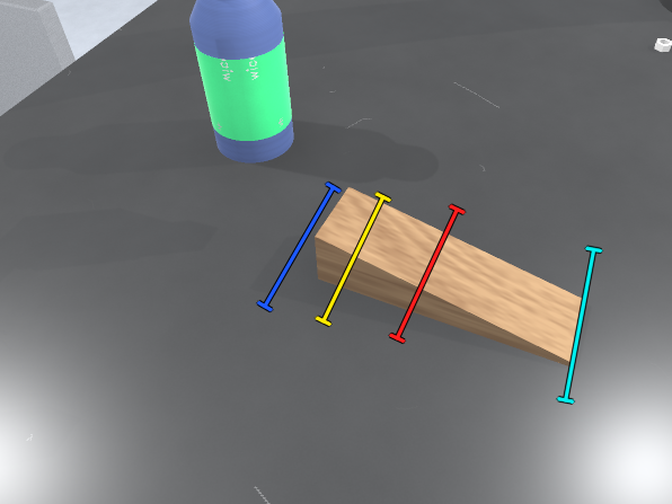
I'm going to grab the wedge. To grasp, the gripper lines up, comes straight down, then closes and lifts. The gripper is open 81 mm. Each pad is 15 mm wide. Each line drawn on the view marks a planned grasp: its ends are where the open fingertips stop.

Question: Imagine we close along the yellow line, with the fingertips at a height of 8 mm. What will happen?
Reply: It's held firmly, and lifts cleanly.
